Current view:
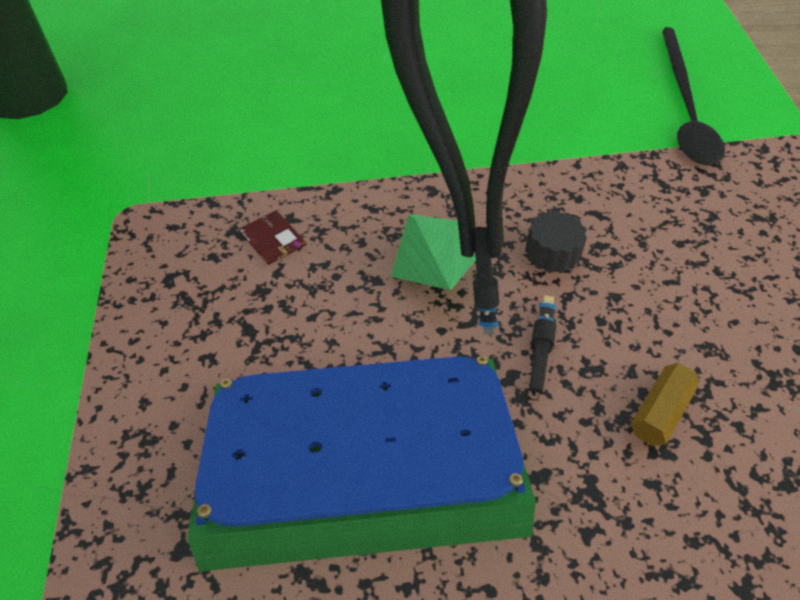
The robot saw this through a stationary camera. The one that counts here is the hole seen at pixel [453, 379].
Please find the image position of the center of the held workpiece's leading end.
[489, 332]
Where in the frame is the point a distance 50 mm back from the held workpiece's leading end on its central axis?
[481, 237]
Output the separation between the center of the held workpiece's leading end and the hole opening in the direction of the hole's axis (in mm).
15.7 mm
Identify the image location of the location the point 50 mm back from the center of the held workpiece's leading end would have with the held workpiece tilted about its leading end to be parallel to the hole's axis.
[496, 236]
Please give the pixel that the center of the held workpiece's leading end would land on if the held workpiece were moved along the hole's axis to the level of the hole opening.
[487, 359]
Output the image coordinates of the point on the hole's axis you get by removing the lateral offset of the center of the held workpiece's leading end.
[453, 353]
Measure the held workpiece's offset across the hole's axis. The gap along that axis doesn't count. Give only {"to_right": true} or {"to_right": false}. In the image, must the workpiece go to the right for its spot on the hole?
{"to_right": false}
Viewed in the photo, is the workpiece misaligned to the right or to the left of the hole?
Right
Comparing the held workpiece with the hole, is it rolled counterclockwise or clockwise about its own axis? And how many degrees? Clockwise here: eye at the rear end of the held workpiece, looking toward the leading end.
Hard to tell from this view: somewhere between 29° clockwise and 2° counterclockwise. I'd look again from closer, or from another side.
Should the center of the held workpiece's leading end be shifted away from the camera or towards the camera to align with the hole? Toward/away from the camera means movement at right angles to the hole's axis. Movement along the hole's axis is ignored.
Towards
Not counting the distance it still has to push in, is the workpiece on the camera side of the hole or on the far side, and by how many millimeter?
On the far side, 14.7 mm.
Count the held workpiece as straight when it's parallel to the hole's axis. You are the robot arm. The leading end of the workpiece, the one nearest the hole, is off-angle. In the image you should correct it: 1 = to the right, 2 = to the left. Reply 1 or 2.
2
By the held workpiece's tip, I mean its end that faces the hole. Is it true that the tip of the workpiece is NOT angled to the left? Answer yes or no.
yes
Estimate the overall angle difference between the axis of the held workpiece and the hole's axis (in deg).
6°
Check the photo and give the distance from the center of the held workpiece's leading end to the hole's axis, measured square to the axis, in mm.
20.9 mm
